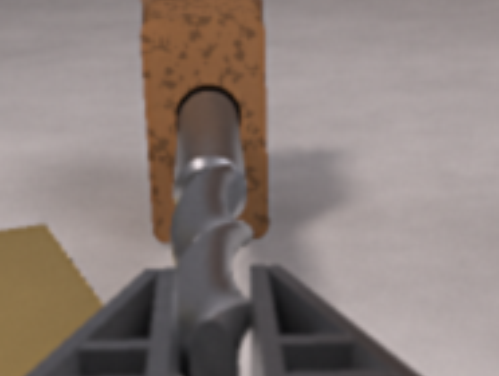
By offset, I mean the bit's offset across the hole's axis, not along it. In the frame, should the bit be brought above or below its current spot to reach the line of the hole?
Below
